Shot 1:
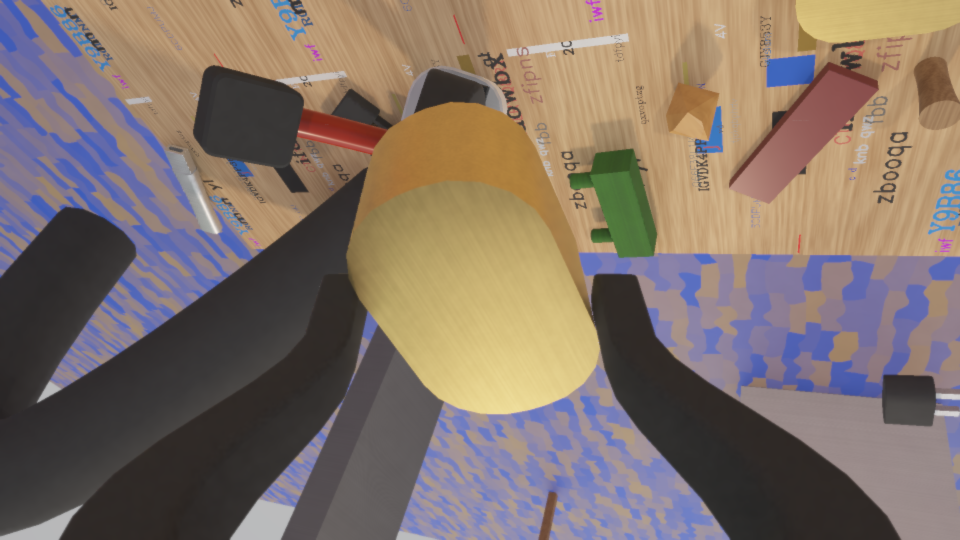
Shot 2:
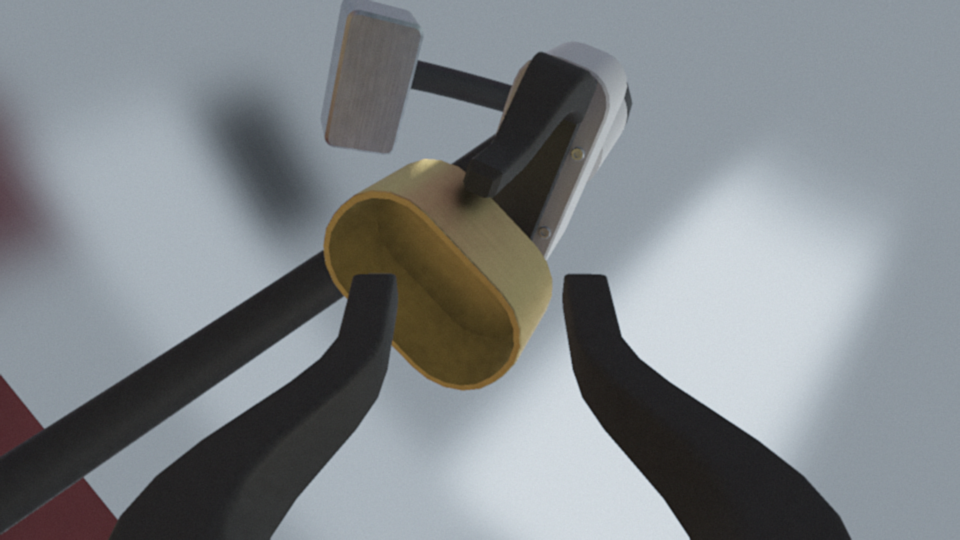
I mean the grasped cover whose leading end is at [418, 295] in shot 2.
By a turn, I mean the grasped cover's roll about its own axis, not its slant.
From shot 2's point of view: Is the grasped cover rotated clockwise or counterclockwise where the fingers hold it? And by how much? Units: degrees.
clockwise, 24°
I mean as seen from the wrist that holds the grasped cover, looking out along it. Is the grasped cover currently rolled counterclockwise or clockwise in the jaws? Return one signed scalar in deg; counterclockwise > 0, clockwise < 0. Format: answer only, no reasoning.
+24
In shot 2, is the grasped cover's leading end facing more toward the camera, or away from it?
toward
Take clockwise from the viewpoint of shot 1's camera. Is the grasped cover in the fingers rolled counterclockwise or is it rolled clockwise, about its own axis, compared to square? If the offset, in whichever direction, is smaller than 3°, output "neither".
counterclockwise
